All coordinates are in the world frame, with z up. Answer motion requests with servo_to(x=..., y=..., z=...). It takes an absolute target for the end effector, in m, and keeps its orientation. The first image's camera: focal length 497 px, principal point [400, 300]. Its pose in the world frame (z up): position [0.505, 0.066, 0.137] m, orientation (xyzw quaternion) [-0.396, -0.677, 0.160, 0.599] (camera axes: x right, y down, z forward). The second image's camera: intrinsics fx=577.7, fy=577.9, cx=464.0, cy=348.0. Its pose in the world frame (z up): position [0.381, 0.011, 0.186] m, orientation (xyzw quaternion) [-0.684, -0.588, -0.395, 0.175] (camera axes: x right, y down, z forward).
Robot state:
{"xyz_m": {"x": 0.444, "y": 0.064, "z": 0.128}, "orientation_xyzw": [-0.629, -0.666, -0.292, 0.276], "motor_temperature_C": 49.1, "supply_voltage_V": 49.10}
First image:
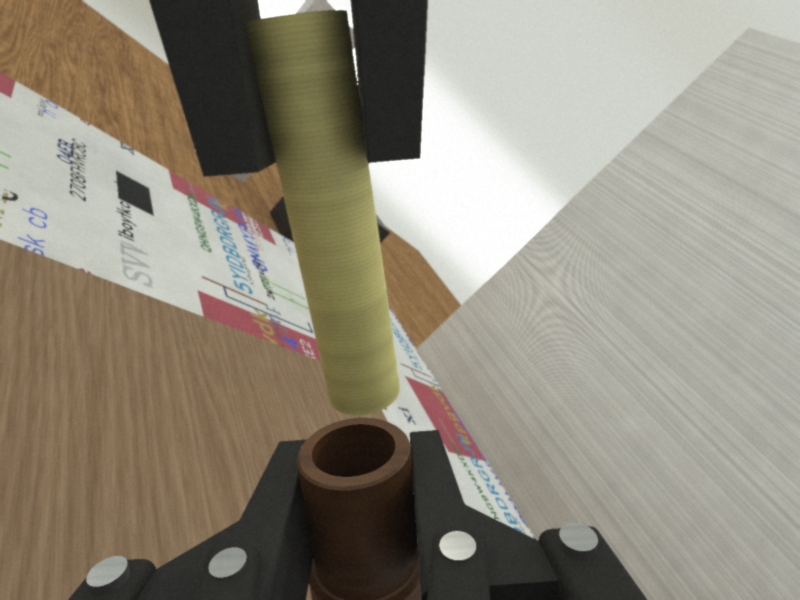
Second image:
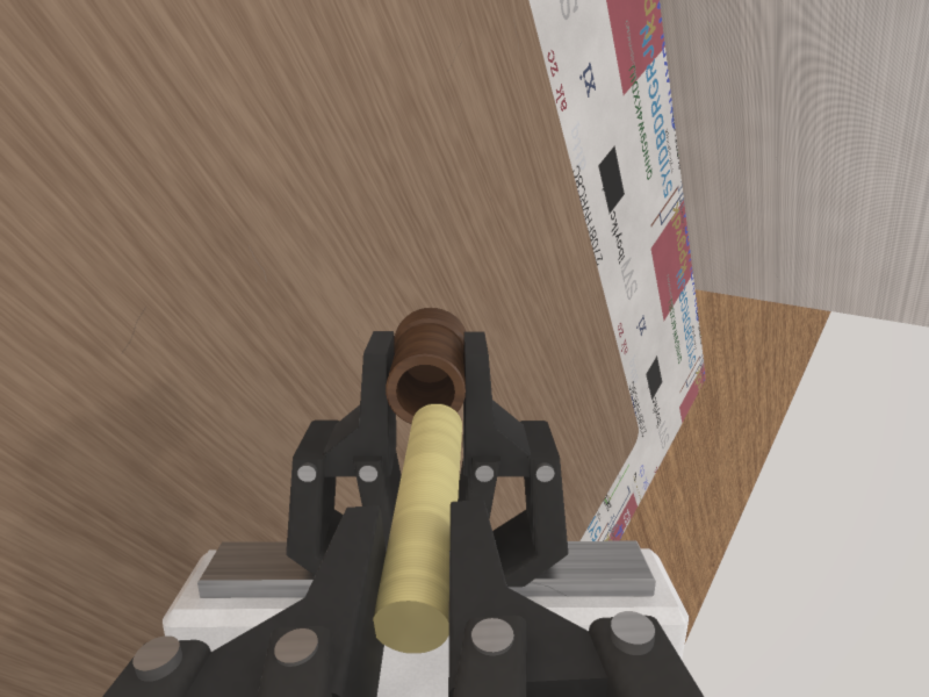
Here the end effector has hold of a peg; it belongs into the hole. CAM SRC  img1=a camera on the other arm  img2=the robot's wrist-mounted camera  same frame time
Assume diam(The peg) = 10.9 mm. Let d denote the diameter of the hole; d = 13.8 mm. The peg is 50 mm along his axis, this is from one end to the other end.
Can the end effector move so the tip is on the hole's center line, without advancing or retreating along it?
servo_to(x=0.441, y=0.062, z=0.126)

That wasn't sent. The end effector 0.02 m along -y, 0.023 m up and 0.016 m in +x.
servo_to(x=0.460, y=0.044, z=0.151)

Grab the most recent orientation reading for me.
[-0.629, -0.666, -0.292, 0.276]
